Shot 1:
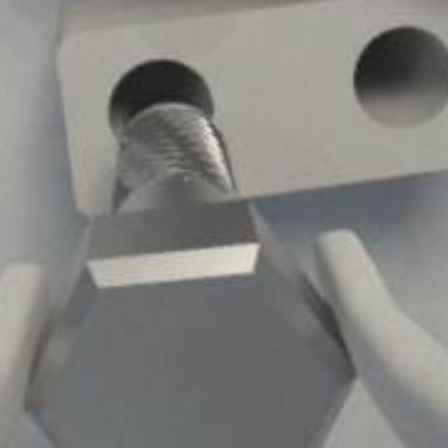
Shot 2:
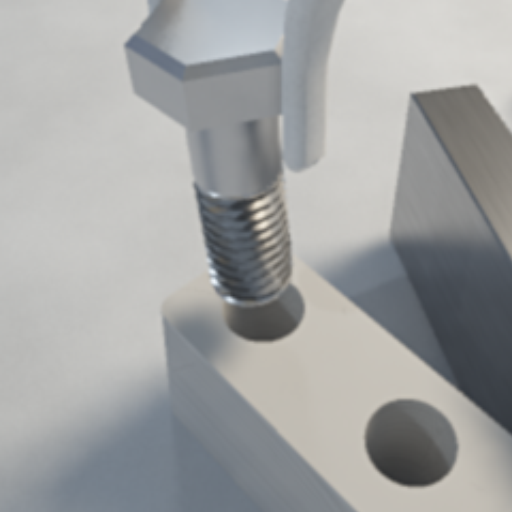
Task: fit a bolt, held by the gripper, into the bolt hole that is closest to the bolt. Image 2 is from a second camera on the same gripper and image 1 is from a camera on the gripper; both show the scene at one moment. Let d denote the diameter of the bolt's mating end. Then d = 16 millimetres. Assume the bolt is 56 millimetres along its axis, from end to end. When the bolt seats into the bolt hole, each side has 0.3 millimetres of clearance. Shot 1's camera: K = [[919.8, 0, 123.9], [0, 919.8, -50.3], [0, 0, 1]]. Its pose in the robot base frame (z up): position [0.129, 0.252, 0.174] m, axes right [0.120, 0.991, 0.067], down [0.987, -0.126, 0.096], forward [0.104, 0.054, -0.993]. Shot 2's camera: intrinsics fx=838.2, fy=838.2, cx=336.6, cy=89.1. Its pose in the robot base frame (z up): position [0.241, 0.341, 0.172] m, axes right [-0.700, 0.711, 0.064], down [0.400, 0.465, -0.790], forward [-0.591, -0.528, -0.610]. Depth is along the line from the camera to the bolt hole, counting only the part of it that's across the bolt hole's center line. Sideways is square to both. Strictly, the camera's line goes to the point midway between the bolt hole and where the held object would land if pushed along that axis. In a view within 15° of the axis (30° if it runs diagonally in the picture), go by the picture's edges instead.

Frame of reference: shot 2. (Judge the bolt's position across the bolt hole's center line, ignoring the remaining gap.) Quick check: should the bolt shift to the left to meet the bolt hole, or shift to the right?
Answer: It should shift to the right.

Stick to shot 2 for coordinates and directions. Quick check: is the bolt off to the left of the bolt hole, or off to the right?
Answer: It's off to the left.

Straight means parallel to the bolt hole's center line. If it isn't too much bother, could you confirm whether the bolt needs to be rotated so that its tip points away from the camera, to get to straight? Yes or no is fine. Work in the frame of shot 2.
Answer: Yes

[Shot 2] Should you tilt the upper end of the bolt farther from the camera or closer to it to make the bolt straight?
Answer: closer

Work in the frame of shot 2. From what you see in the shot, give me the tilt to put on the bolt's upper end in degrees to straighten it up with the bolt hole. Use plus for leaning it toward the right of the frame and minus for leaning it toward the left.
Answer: 5°

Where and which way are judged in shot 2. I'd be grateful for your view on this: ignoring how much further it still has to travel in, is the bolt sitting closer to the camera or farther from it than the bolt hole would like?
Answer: closer

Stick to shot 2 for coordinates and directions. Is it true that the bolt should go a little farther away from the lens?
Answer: Yes
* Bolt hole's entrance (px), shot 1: (161, 111)
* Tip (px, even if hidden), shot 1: (171, 153)
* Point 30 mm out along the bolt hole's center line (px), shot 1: (187, 176)
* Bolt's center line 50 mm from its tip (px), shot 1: (186, 358)
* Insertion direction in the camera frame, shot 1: [-0.07, -0.10, 0.99]
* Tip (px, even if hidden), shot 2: (252, 275)
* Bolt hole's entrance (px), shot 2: (263, 307)
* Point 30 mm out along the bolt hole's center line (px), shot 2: (265, 201)
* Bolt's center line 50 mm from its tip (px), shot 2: (223, 54)
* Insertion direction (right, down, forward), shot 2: [-0.06, 0.79, 0.61]
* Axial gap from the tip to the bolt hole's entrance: 12 mm
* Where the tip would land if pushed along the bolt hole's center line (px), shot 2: (252, 315)
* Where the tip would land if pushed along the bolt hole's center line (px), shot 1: (162, 129)
